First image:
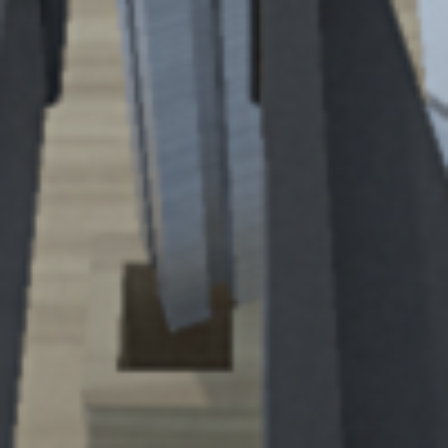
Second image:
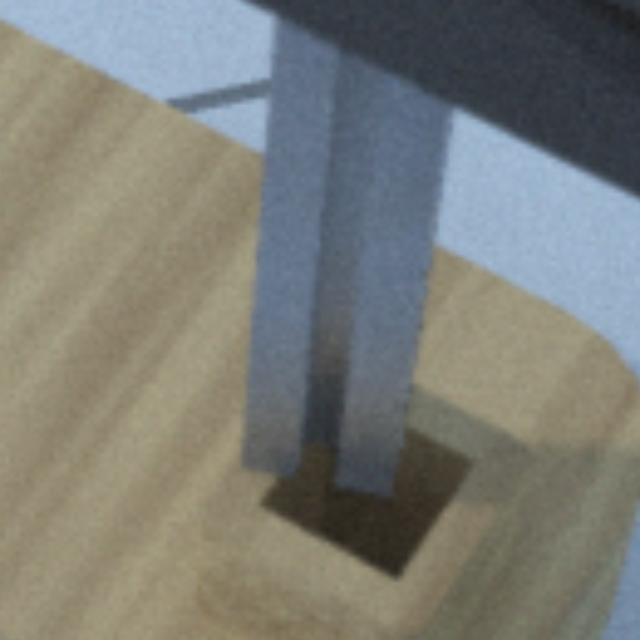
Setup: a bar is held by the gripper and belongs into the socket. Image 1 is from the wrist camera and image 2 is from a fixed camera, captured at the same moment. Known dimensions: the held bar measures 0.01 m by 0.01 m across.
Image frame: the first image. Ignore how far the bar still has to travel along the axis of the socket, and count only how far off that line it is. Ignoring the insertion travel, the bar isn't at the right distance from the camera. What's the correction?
Bring it closer to the camera.
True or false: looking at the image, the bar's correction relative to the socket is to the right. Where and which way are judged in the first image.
False
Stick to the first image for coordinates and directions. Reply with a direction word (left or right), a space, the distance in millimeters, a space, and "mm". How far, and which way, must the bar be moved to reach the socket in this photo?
left 2.8 mm
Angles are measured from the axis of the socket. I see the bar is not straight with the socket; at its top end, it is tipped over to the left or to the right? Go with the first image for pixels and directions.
It is tipped to the left.
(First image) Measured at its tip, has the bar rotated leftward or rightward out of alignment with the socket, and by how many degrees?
Rightward, 2°
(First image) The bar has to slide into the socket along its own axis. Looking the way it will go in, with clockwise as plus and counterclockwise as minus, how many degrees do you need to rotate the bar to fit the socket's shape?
+20°
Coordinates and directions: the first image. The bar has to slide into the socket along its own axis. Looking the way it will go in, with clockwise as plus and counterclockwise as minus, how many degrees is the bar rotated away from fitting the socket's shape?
-20°
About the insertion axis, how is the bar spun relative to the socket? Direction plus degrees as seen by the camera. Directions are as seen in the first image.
CCW 20°
